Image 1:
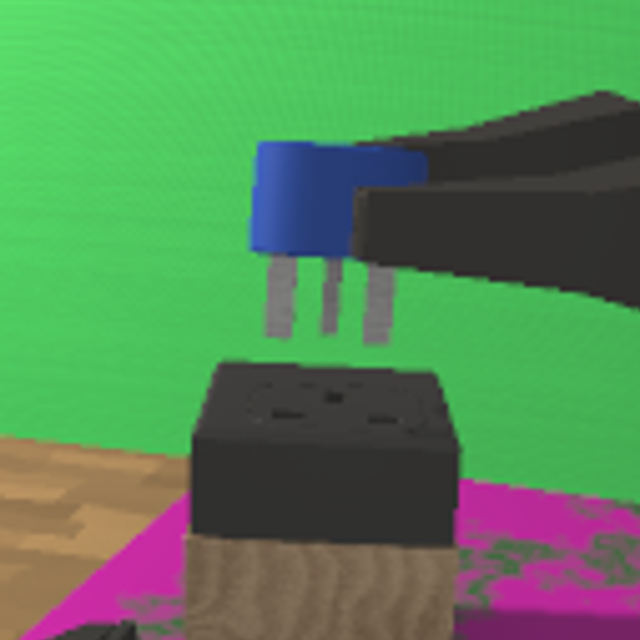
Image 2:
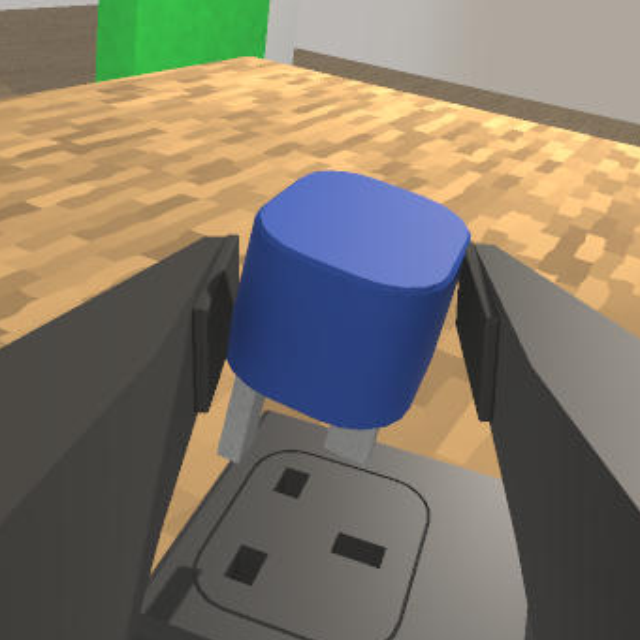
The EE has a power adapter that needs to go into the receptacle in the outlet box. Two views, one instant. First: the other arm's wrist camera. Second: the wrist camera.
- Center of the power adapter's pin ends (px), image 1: [328, 337]
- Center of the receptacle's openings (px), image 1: [336, 405]
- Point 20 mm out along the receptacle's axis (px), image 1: [341, 324]
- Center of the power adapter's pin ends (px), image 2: [309, 435]
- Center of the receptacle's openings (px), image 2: [319, 536]
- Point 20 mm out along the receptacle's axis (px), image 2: [332, 443]
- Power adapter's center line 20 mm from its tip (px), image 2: [335, 342]
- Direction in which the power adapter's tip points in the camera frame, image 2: [-0.25, 0.92, 0.31]
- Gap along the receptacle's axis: 17.9 mm
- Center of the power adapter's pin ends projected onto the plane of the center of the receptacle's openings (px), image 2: [298, 517]
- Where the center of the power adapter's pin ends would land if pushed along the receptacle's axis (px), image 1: [323, 411]

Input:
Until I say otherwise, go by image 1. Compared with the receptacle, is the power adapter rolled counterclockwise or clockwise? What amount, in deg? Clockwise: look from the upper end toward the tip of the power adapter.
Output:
1.7° clockwise

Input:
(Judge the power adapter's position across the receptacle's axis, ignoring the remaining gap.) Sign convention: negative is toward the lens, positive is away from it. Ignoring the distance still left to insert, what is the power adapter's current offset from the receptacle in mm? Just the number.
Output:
-5.2

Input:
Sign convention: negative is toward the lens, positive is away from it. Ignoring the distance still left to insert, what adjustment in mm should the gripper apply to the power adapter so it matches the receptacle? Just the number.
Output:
5.2

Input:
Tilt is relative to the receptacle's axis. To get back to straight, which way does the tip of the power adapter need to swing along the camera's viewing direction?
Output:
Away from the camera

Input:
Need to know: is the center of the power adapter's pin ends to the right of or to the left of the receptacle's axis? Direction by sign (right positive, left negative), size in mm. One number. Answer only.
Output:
-2.9

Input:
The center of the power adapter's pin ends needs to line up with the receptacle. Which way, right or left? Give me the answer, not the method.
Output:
Right

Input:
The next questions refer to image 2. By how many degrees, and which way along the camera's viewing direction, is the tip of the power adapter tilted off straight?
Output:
2.6° away from the camera

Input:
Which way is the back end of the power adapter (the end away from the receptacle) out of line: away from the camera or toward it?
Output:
Toward it

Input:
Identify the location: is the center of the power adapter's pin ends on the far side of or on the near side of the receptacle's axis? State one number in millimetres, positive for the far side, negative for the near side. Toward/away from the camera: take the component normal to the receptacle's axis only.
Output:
+4.1

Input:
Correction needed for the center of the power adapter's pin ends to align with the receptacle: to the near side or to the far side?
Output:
Near side
